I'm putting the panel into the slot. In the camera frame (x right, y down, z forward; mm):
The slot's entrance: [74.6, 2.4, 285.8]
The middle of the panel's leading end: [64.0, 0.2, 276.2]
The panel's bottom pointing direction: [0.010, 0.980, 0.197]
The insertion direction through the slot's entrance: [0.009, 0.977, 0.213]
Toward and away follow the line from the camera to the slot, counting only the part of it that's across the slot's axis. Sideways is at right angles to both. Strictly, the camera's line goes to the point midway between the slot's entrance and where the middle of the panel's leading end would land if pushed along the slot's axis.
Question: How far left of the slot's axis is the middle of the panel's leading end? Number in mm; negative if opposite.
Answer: 8.1

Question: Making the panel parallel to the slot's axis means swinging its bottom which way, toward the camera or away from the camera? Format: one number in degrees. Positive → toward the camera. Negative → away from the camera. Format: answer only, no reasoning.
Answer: -1

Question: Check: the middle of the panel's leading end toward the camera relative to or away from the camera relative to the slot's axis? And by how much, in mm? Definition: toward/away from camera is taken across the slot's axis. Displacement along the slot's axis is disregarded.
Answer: Toward, 11.2 mm

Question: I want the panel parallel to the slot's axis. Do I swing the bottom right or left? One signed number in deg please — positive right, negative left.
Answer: 0
